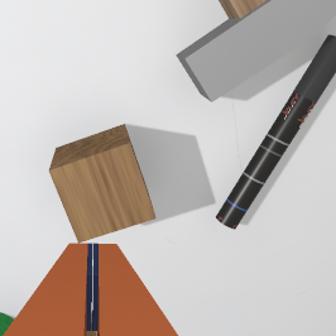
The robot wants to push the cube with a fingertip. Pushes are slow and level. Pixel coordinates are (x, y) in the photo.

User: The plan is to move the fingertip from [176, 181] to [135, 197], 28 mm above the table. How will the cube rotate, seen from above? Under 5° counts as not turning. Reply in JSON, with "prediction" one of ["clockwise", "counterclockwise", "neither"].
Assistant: {"prediction": "clockwise"}
